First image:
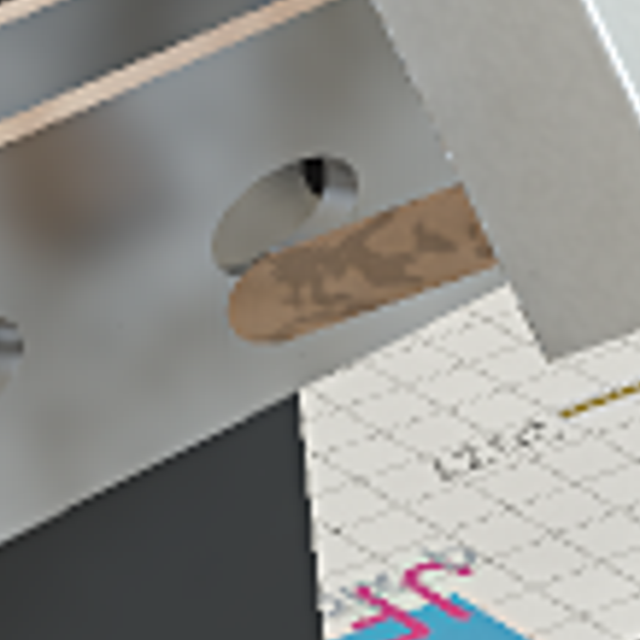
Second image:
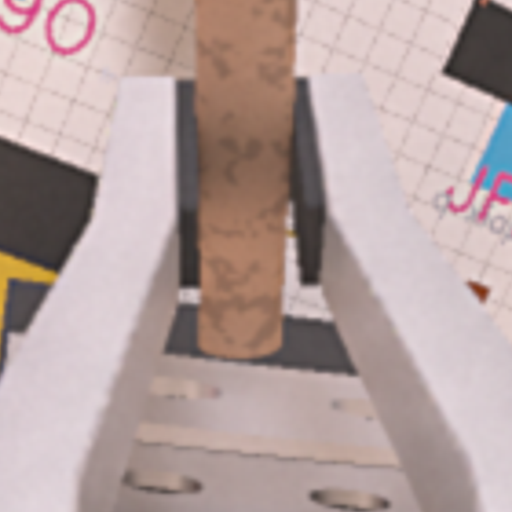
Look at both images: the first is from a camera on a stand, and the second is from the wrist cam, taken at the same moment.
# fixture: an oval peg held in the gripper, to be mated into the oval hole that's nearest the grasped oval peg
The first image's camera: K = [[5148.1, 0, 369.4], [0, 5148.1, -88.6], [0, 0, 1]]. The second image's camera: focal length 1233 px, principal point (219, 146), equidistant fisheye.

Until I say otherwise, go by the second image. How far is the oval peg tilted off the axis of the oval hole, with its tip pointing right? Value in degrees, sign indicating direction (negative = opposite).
7

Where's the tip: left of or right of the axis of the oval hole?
Right

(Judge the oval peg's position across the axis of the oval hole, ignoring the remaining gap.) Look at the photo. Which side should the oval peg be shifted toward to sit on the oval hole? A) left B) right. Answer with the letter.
A

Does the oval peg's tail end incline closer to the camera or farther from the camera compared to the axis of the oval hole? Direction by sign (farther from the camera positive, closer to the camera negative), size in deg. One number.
-28

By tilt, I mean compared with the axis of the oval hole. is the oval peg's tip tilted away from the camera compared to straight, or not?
yes

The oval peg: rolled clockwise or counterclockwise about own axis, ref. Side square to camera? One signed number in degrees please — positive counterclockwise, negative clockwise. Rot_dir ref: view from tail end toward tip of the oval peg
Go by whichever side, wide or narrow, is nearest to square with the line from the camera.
3

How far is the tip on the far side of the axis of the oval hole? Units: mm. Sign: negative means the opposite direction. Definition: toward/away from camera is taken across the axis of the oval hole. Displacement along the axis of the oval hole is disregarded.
2

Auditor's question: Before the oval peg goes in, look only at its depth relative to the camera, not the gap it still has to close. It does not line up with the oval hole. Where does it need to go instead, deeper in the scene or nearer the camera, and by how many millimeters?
Nearer the camera, 2 mm
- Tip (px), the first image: (283, 295)
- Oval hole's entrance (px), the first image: (285, 216)
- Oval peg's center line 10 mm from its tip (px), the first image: (408, 249)
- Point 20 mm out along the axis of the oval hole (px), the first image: (524, 289)
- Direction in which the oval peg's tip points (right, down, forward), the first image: [-0.74, 0.31, 0.60]
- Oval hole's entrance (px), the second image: (177, 387)
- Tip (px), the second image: (240, 344)
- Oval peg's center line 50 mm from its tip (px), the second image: (245, 38)
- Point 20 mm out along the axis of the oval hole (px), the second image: (203, 251)
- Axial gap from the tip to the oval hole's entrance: 7 mm
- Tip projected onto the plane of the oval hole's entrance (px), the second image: (230, 392)
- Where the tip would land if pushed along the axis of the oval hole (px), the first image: (198, 268)

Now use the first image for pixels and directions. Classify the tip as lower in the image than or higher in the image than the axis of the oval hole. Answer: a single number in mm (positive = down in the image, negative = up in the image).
5
